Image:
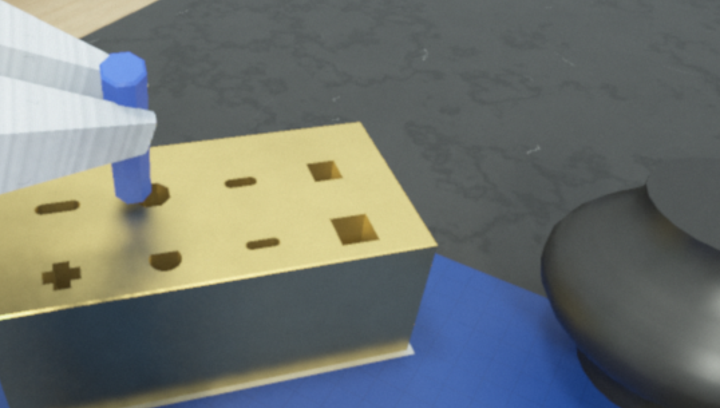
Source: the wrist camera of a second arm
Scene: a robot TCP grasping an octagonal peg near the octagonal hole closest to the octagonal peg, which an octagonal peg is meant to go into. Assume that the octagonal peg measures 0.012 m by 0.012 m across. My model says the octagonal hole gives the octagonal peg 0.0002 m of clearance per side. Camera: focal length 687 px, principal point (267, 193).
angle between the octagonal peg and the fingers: 72 degrees
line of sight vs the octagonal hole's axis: 49 degrees
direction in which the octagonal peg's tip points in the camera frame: [-0.12, 0.54, 0.84]
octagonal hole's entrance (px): (151, 194)
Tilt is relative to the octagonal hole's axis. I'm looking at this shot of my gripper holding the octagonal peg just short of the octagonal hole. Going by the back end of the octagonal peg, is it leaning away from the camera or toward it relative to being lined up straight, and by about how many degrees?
Toward the camera, 17°
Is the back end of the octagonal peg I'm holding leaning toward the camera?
Yes.
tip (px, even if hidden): (132, 189)
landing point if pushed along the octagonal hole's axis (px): (133, 196)
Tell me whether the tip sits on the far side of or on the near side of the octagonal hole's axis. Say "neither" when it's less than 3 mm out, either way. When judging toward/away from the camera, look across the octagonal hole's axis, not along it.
neither
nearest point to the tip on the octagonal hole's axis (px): (151, 186)
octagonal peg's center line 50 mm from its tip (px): (124, 91)
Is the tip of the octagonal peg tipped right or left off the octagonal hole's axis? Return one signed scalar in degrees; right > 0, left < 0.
-1
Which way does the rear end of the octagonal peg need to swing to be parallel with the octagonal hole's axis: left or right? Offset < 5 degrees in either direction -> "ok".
ok
